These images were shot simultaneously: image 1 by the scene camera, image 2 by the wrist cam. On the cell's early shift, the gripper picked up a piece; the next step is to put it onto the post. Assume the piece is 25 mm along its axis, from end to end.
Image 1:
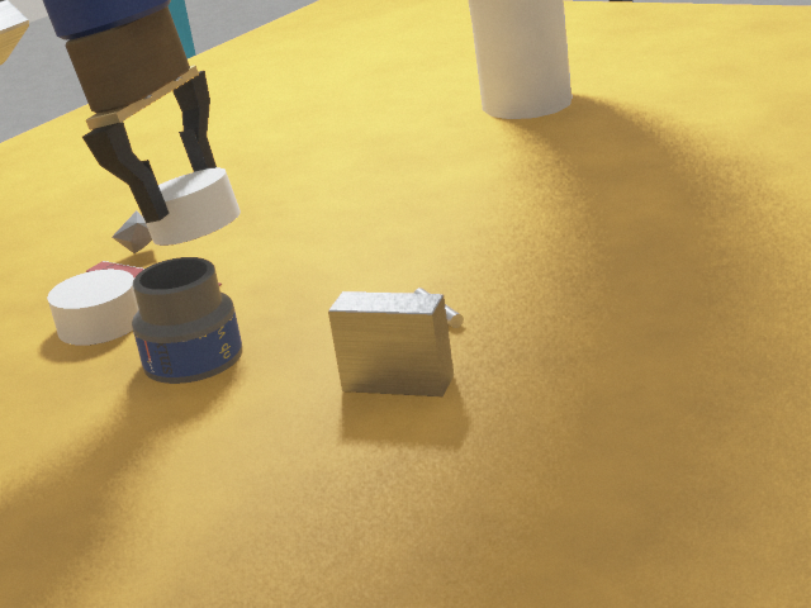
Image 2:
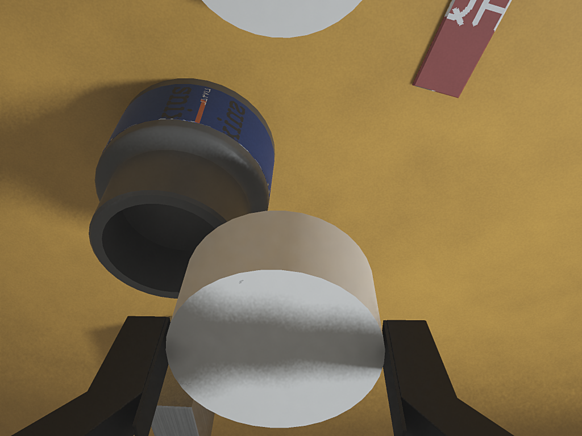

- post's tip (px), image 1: (173, 274)
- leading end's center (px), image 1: (197, 226)
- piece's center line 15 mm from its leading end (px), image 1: (187, 201)
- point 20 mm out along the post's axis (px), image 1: (165, 240)
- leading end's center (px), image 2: (279, 290)
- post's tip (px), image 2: (165, 251)
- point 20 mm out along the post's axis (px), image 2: (148, 305)
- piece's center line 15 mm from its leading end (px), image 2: (276, 328)
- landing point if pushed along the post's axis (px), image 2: (282, 256)
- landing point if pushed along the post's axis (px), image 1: (201, 247)
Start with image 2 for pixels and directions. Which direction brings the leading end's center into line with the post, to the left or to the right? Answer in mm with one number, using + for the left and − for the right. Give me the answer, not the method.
33
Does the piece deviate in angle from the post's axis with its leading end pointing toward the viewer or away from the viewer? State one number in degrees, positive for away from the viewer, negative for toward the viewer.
11
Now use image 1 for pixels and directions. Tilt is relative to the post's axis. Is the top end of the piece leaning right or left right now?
Left
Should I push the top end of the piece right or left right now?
Right
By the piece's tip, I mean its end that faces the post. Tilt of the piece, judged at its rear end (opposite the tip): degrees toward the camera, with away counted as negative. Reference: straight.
-7°
